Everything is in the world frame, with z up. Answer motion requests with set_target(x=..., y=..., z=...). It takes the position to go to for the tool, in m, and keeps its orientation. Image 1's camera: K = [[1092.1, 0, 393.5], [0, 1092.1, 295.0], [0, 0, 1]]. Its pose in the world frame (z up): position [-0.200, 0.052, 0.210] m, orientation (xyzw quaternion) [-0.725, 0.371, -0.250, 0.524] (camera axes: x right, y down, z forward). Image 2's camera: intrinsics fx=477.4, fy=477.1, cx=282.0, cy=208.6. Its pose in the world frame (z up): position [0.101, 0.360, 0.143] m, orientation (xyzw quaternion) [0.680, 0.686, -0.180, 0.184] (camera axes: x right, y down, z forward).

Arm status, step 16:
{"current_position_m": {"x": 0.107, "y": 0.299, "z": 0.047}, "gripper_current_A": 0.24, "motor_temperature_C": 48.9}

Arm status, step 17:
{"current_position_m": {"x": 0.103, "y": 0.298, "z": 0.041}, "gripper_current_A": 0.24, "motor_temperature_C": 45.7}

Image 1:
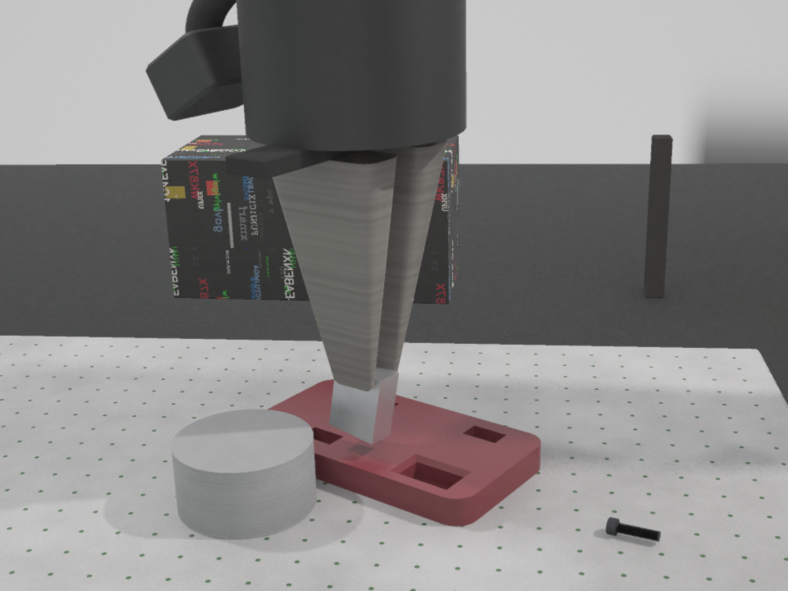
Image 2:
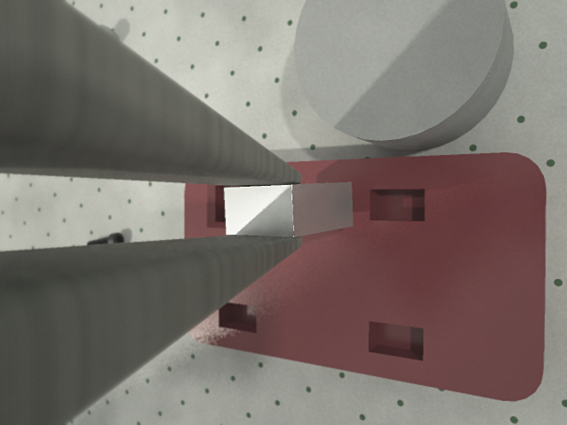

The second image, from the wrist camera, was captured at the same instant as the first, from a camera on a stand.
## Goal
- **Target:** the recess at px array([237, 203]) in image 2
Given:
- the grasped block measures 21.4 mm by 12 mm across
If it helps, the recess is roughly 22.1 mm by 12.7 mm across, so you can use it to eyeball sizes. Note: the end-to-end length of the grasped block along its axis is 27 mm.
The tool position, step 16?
{"x": 0.107, "y": 0.299, "z": 0.047}
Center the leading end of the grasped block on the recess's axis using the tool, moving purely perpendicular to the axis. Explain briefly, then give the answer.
Now at {"x": 0.103, "y": 0.298, "z": 0.041}
Move by {"x": 0.000, "y": -0.034, "z": 0.000}
x: 0.103 + 0.000 = 0.103
y: 0.298 - 0.034 = 0.264
z: 0.041 + 0.000 = 0.041
Final answer: set_target(x=0.103, y=0.264, z=0.041)
